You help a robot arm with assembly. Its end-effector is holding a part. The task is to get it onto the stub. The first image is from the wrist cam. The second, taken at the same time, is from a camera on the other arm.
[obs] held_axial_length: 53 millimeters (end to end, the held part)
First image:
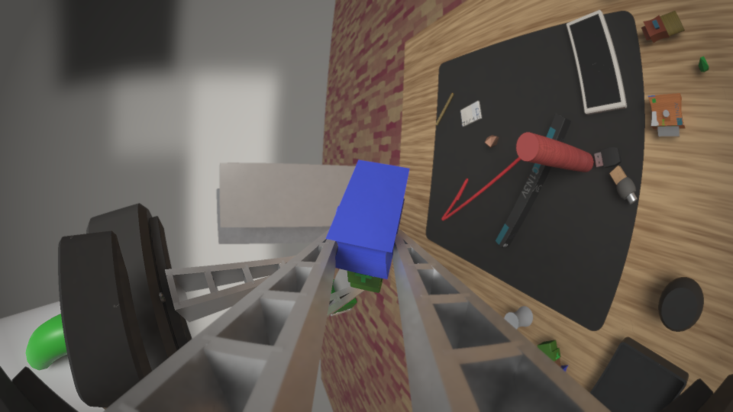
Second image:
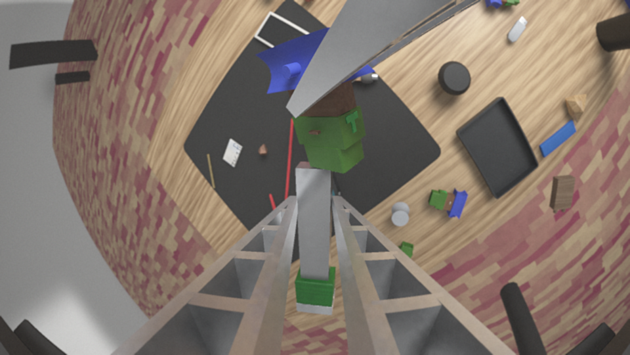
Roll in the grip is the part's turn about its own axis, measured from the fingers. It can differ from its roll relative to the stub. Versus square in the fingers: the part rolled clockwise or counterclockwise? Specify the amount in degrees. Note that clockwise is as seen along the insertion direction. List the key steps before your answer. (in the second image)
Across its leading end, its midline runs from [325, 170] to [346, 154]
Square in the fingers, that would run from [328, 170] to [343, 154]
So it's rolled about 13° clockwise
Final answer: Clockwise, 13°

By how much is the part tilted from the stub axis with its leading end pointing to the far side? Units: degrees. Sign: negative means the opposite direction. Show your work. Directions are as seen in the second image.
If it were straight, the part would be seen about 74° from end-on
It's seen about 65° from end-on
Its back end leans 74 - 65 = 9° to the near side, so its leading end points to the far side
Final answer: 9

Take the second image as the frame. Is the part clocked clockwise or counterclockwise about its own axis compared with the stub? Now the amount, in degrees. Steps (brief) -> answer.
Across its leading end, its midline runs from [325, 170] to [346, 154]
Matched to the stub, that would run from [335, 170] to [337, 154]
So it's rolled about 36° clockwise
Final answer: Clockwise, 36°

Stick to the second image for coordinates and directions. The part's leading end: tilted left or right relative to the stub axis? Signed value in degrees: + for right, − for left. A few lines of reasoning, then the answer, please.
Leading end at [336, 162]
50 mm back along its center line: [307, 46]
If it were straight, that would be at [337, 45]
The difference has a component of 29.1 px left
At about 2.55 px/mm, that's 29.1 / 2.55 = 11.4 mm
Its back end leans asin(11.4 / 50) = 13° that way, so its leading end points right
Final answer: 13

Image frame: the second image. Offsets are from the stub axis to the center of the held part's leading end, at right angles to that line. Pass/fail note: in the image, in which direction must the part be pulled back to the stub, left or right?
Left

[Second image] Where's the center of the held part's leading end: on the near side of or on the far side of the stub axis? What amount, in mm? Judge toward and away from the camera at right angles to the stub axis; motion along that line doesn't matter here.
Near side, 3.2 mm

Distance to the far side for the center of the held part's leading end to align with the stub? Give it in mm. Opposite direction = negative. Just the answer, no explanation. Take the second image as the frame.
3.2
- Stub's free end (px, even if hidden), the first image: [364, 256]
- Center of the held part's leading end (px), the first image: [369, 272]
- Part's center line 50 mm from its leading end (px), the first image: [372, 205]
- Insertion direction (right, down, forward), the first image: [-0.26, 0.55, 0.79]
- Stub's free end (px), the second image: [314, 165]
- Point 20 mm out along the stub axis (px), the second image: [314, 121]
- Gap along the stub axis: 2.6 mm
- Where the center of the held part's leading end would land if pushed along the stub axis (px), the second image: [336, 167]
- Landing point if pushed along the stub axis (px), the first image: [368, 274]

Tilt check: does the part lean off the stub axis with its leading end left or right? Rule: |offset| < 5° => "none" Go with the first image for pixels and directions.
Right

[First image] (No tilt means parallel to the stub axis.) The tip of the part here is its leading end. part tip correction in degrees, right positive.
-14

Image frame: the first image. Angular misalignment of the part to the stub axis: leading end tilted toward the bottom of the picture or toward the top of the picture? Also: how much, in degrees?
Down, 7°

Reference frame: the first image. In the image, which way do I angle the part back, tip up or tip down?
Tip up

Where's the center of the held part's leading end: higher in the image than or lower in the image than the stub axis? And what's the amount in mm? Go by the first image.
Lower, 10.1 mm

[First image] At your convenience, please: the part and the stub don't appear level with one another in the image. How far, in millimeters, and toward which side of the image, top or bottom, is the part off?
Toward the bottom, 10.1 mm
